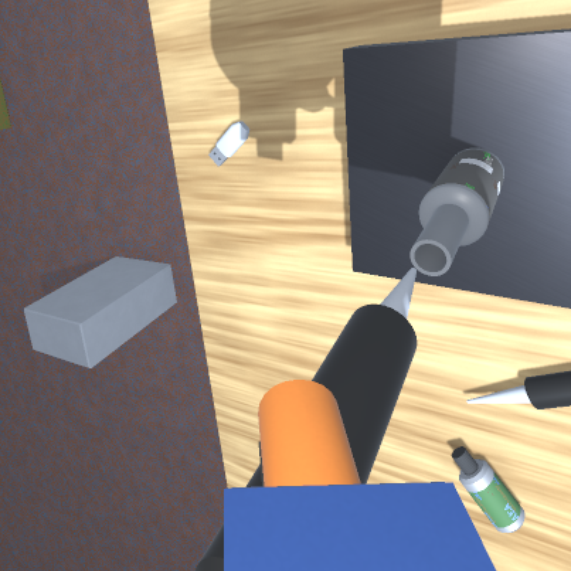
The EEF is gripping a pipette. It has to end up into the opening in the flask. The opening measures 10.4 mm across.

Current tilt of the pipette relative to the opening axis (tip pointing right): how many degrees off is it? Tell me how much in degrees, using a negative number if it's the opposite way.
-1
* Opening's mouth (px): (430, 258)
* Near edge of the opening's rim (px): (436, 246)
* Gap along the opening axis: 15 mm
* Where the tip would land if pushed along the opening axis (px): (424, 251)
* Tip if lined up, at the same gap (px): (419, 277)
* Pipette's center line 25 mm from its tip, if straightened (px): (392, 308)
